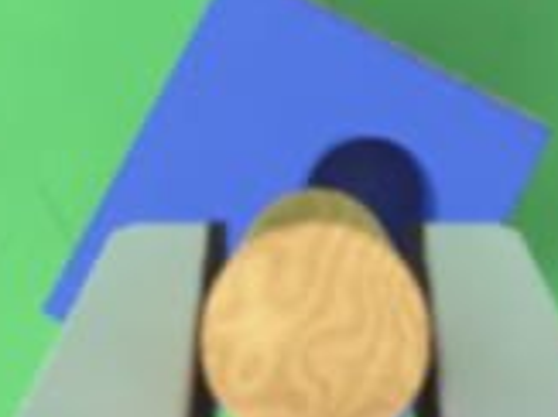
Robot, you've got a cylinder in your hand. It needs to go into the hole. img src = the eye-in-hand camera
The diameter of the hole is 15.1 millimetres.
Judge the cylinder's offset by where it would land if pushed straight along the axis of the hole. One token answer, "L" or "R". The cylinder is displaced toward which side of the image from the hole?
L

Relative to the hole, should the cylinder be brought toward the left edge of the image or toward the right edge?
It should be brought toward the right edge.

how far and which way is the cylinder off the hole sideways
6.2 mm left

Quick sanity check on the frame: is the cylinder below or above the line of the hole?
Below

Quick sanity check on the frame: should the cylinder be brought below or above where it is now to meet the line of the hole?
Above
